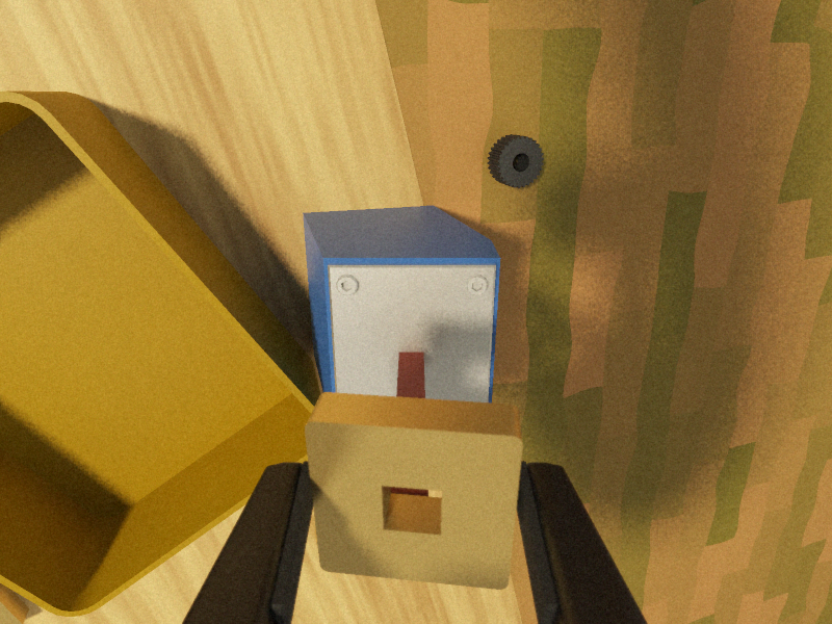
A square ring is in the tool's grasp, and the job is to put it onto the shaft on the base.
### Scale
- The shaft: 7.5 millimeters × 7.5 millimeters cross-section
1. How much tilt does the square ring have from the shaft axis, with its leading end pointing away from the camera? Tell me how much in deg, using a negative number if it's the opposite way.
-4
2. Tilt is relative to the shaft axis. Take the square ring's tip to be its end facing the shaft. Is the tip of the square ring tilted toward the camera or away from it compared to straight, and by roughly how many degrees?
Toward the camera, 4°
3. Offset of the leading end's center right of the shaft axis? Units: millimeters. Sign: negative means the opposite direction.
1.5
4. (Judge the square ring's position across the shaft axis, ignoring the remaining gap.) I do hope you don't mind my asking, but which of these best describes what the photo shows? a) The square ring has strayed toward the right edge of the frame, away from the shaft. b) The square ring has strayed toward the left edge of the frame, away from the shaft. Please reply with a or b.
a
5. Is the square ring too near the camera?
Yes
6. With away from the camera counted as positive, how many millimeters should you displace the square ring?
13.2 mm
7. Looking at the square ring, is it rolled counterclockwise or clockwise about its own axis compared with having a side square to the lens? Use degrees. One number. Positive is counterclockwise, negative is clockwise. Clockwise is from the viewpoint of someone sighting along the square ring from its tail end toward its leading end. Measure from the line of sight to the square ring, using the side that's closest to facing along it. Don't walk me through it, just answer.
7
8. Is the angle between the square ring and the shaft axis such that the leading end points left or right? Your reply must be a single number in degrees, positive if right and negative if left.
7
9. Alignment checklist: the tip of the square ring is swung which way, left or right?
right
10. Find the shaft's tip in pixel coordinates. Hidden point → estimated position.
(409, 507)
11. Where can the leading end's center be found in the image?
(417, 475)
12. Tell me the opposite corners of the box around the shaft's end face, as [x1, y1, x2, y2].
[390, 492, 428, 522]
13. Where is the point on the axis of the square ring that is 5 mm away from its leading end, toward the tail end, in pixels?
(414, 495)
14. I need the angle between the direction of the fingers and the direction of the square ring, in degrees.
10°
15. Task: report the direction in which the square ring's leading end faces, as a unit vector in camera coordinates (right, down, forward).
[0.12, -0.42, 0.90]
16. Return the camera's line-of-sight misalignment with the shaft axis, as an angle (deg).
42°
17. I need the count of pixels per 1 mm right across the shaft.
5.0
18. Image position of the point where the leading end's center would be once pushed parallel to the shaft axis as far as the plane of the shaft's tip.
(417, 453)
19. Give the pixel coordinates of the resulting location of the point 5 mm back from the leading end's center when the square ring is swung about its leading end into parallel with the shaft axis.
(417, 494)
